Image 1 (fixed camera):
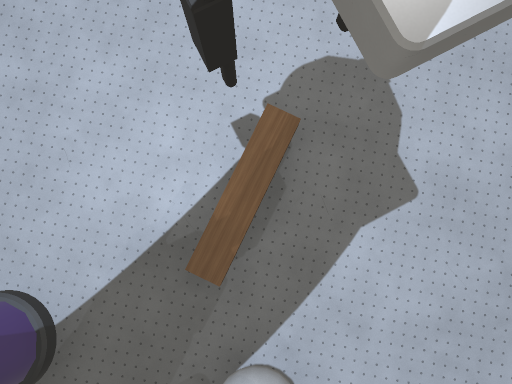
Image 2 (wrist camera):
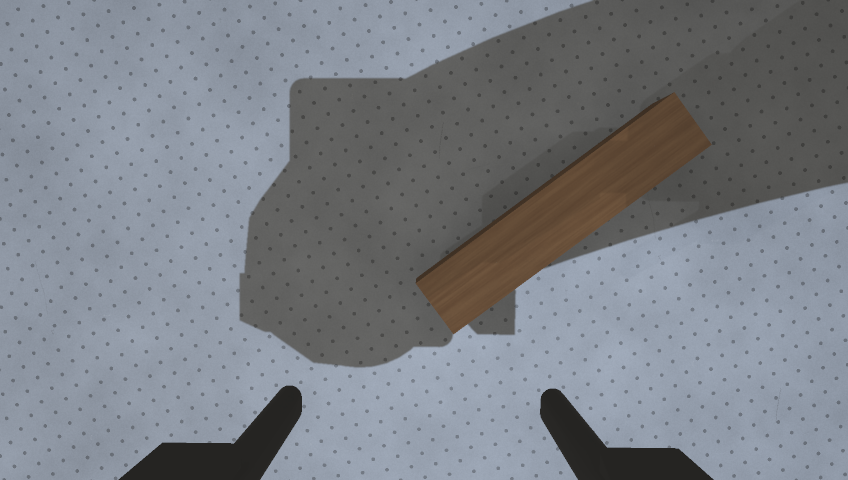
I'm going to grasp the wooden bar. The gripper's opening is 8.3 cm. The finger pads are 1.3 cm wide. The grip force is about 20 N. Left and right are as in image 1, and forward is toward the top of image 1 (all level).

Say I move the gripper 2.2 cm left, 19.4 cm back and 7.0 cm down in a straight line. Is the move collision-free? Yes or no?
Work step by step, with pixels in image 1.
Path of the gripper's tip: (286, 50) to (255, 312)
Height above the table: 9.6 cm to 2.6 cm
Nothing is in the way.
Answer: Yes
